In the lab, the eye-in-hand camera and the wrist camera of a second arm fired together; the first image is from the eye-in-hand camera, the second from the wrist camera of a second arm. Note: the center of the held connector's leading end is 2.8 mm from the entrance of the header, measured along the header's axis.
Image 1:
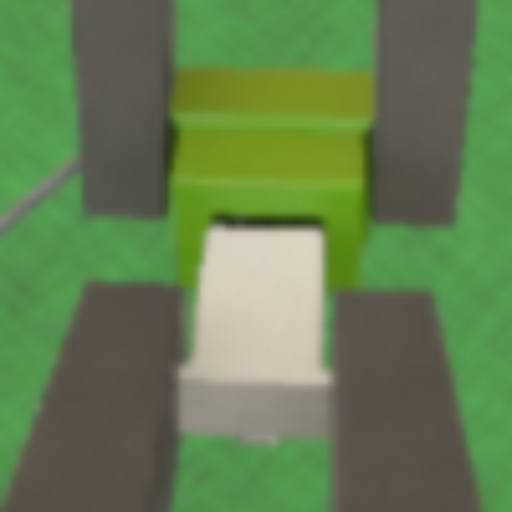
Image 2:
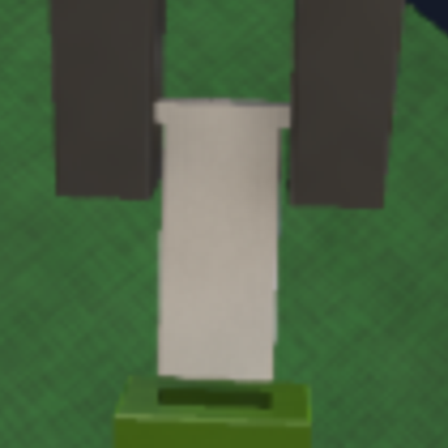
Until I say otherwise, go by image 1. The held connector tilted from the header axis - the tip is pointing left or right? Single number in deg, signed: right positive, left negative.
0
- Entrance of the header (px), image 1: (266, 238)
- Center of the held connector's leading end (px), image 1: (265, 251)
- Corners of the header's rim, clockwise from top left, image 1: (208, 213), (325, 216), (324, 263), (209, 260)
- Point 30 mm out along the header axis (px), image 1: (255, 399)
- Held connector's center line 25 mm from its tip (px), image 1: (256, 385)
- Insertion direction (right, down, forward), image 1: [-0.02, -0.27, 0.96]
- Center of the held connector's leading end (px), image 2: (216, 373)
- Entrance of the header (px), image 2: (215, 398)
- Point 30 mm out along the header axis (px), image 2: (224, 118)
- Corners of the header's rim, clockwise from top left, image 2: (160, 387), (273, 391), (273, 409), (155, 404)
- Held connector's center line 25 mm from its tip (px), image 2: (223, 139)
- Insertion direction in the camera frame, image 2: [-0.04, 0.99, 0.11]
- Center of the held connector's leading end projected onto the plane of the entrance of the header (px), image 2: (215, 398)
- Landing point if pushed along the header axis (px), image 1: (266, 238)
